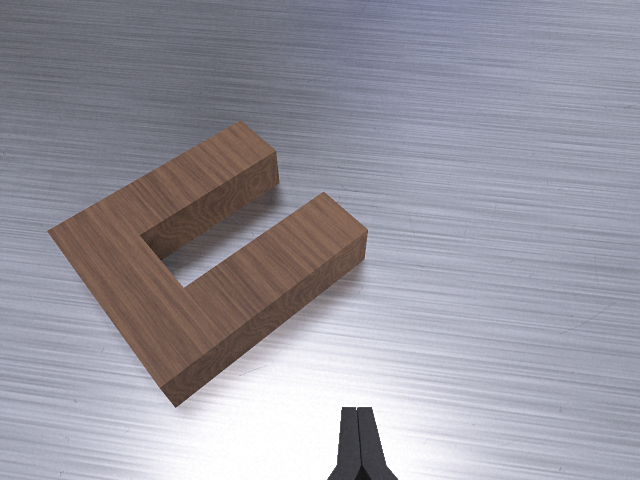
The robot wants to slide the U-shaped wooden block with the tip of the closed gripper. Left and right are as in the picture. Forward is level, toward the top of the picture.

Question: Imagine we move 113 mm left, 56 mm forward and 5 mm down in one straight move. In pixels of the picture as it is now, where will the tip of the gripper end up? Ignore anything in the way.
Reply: (59, 281)

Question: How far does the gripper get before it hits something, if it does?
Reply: About 46 mm
